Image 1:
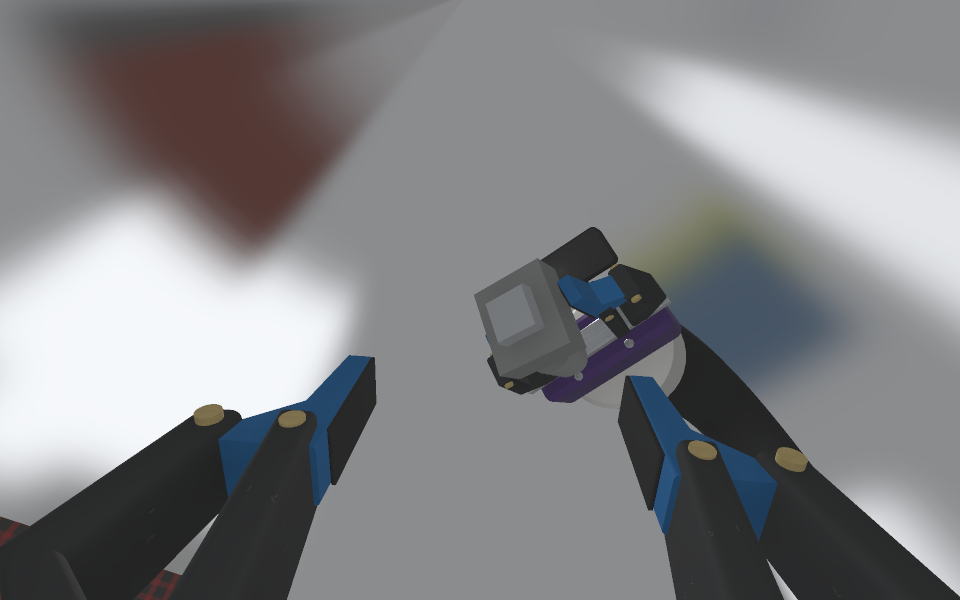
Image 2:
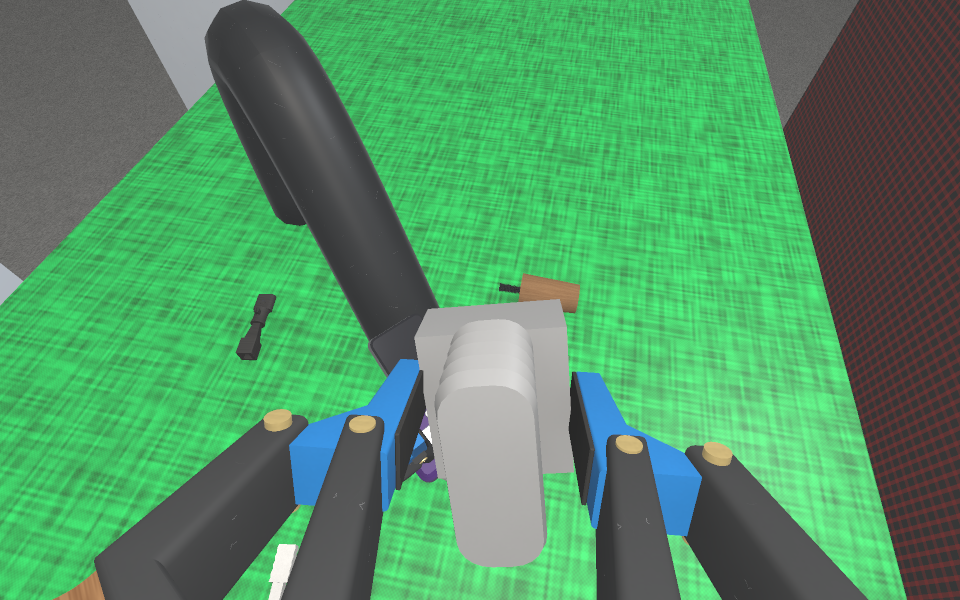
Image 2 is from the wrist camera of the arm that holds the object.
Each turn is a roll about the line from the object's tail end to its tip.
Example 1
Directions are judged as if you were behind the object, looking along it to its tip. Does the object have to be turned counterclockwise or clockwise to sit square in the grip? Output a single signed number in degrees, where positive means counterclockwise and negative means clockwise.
-9
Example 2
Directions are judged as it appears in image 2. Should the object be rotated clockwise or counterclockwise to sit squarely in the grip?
clockwise
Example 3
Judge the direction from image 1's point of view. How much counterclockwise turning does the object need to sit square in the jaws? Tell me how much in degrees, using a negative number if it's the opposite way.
+9
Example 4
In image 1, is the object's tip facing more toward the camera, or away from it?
toward
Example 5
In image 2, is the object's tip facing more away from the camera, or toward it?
away
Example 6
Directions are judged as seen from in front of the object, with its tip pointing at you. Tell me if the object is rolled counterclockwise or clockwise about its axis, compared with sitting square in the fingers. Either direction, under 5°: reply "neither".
clockwise
